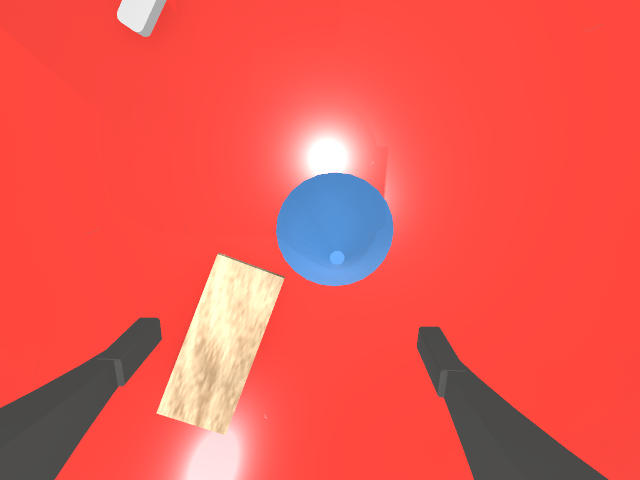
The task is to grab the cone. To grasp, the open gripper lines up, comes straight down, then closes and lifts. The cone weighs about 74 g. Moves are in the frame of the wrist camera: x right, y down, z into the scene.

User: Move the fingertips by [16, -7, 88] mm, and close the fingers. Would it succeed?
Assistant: No

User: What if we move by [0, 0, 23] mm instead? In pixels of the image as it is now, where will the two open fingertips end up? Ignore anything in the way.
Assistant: [188, 313] and [400, 320]

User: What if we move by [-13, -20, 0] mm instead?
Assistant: [123, 266] and [378, 274]

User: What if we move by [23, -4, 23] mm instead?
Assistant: [248, 303] and [461, 310]

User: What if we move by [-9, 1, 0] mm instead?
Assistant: [134, 331] and [389, 339]
